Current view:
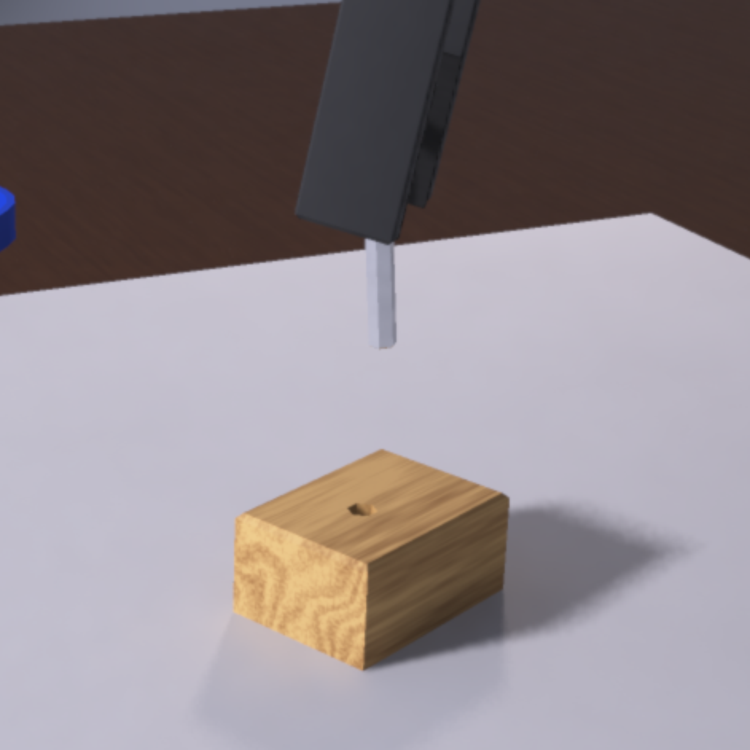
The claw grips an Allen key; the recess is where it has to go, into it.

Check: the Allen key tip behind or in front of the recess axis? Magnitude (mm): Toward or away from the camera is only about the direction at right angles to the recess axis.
4 mm in front

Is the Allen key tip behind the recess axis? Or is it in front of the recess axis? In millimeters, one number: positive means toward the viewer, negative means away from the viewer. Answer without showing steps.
+4

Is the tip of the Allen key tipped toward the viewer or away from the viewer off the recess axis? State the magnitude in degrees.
1 degree away

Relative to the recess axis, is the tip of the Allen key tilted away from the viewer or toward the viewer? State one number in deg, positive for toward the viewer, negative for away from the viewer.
-1

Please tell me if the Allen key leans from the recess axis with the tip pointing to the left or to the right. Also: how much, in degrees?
4 degrees right

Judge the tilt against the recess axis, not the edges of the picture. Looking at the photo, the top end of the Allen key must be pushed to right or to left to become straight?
right
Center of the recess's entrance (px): (362, 509)
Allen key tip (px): (382, 344)
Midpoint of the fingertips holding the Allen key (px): (364, 209)
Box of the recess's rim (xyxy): [347, 503, 377, 516]
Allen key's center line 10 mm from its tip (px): (381, 292)
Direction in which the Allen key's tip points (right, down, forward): [0.05, 0.93, 0.36]
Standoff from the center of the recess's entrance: 35 mm
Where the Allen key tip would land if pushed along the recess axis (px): (374, 519)
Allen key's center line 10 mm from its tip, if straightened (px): (385, 292)
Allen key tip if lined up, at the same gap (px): (369, 336)
